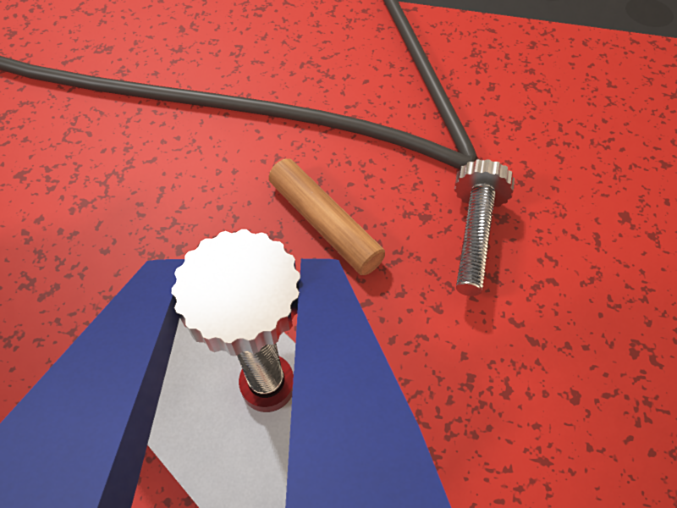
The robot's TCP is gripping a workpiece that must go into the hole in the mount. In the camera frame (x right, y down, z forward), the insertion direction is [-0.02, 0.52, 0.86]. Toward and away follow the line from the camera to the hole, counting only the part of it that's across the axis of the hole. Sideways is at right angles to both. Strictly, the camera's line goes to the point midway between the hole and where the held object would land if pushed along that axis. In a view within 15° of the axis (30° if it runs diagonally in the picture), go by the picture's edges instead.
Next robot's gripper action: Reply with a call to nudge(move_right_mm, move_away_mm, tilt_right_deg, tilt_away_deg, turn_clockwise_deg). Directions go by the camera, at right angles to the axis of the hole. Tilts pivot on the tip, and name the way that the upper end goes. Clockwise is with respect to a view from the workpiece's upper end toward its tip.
nudge(0.1, 0.0, 0, 0, 0)
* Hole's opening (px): (266, 379)
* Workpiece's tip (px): (265, 376)
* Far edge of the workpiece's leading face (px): (260, 360)
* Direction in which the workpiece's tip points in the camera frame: [-0.02, 0.52, 0.86]
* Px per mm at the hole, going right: 3.7
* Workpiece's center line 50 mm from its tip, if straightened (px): (239, 293)
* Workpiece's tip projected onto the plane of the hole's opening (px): (266, 379)
